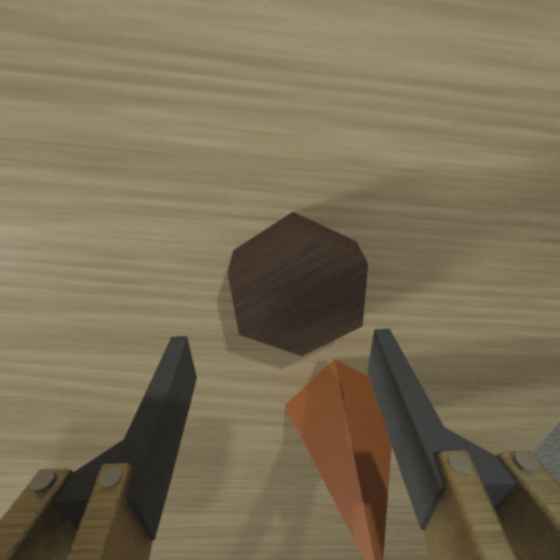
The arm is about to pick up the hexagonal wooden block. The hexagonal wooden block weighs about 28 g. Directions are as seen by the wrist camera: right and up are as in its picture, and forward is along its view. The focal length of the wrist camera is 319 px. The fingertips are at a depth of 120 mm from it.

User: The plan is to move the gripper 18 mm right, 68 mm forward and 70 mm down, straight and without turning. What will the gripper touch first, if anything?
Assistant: The pyramid

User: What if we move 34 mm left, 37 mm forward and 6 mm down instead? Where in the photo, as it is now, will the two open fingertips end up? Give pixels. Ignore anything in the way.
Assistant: (145, 351) and (281, 346)

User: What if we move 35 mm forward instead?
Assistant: (212, 340) and (350, 335)
